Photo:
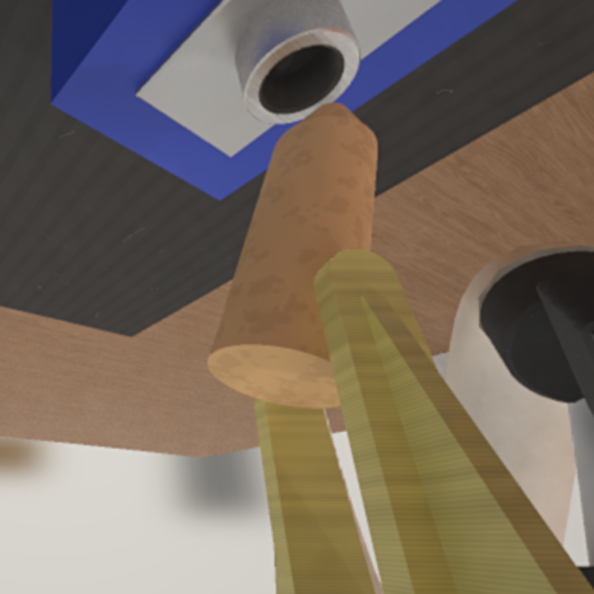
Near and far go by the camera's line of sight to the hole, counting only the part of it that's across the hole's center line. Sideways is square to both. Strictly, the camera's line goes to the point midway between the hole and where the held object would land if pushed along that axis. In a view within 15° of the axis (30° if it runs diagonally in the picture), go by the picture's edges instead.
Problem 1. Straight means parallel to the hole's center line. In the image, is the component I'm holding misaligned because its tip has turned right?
Yes

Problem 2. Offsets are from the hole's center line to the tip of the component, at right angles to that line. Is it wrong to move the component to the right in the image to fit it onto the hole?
Yes

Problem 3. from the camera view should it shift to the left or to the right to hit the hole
to the left

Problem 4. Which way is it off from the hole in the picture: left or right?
Right

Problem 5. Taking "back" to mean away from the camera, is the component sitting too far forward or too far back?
too far back

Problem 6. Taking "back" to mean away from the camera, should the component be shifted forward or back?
forward
